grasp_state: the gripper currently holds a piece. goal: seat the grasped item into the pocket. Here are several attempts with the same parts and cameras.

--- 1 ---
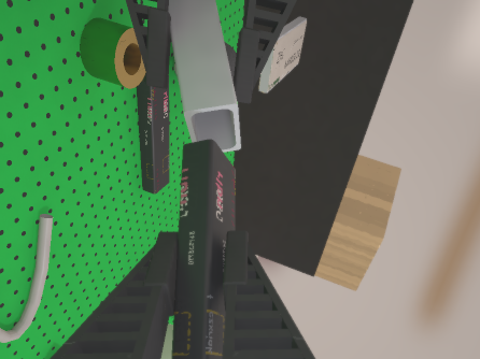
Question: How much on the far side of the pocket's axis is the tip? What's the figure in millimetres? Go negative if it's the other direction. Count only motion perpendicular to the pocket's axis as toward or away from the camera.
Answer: -0.3

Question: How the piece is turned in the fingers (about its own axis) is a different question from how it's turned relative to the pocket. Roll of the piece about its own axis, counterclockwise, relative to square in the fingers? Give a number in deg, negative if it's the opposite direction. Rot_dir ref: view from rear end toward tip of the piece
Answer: 18

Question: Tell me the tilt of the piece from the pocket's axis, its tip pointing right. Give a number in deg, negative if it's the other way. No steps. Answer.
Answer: 10
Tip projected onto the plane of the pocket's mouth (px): [206, 133]

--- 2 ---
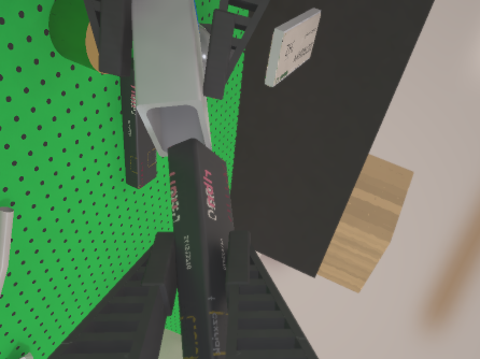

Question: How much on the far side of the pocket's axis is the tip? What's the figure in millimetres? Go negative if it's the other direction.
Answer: 14.8

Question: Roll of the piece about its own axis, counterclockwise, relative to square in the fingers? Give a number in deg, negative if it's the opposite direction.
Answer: 26

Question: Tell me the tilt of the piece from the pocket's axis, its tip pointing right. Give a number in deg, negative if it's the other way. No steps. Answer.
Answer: 0
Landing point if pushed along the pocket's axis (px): [198, 154]

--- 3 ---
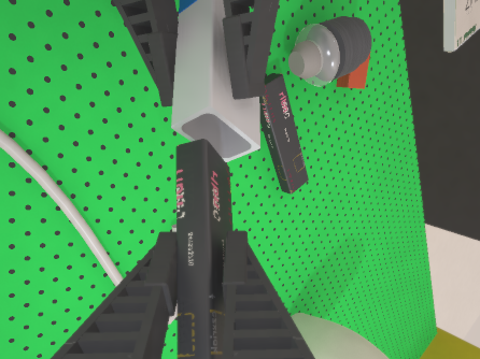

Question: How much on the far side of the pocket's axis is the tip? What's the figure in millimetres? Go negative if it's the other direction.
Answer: 4.4

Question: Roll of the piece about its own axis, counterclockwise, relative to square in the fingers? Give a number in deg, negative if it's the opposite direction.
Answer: 18

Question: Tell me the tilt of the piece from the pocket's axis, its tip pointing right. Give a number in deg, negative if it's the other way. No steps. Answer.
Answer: -3
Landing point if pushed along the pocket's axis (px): [204, 144]

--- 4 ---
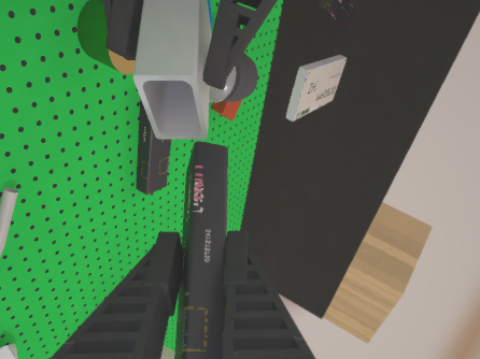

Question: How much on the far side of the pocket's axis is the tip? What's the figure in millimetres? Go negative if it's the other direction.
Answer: 17.1

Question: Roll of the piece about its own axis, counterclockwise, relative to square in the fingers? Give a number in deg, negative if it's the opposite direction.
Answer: -18

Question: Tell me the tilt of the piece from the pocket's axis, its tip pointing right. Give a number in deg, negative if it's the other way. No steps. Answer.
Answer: 0
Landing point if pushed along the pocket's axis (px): [206, 147]

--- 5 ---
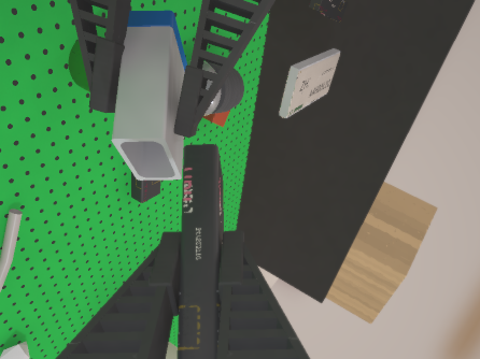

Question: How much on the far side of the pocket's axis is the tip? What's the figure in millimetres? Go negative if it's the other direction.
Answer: -7.6

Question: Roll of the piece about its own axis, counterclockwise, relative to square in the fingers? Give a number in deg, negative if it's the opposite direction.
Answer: 0

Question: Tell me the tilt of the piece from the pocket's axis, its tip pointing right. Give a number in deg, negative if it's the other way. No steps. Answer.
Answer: -1
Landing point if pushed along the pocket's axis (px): [204, 156]
